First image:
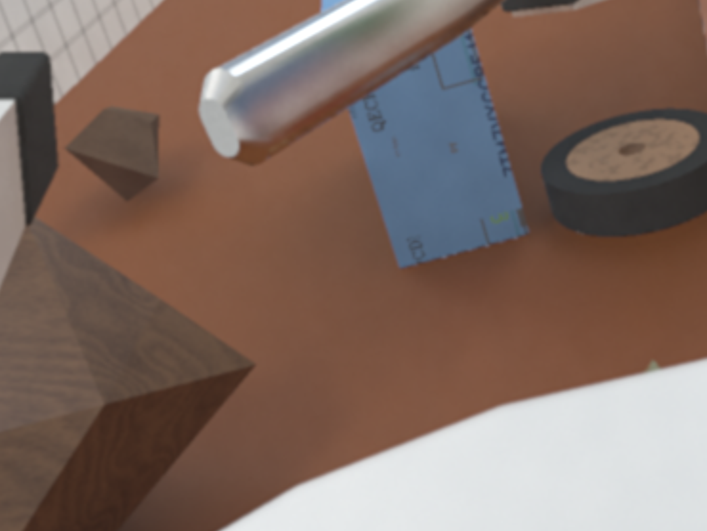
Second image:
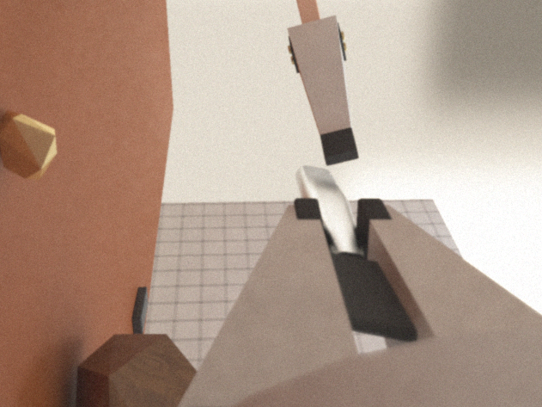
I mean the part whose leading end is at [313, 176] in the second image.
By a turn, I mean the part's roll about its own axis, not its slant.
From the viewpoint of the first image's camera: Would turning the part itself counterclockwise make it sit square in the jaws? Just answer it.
no

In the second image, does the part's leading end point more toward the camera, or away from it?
away

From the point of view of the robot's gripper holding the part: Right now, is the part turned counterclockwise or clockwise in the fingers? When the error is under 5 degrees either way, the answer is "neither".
clockwise

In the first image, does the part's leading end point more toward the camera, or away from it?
toward

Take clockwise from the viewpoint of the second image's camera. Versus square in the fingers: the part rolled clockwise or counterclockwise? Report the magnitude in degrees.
12 degrees clockwise
